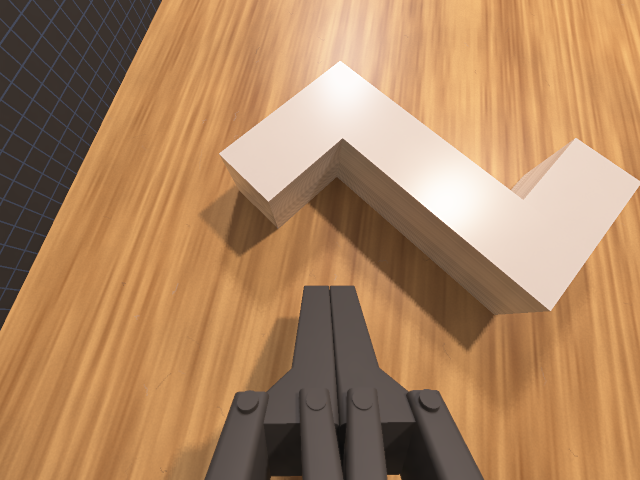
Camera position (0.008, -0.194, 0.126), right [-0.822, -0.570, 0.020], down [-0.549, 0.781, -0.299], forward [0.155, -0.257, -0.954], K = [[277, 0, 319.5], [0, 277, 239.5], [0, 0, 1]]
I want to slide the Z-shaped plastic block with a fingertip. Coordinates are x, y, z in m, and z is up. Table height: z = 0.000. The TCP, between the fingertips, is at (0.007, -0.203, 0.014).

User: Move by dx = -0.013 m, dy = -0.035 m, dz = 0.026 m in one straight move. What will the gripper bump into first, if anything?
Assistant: Nothing
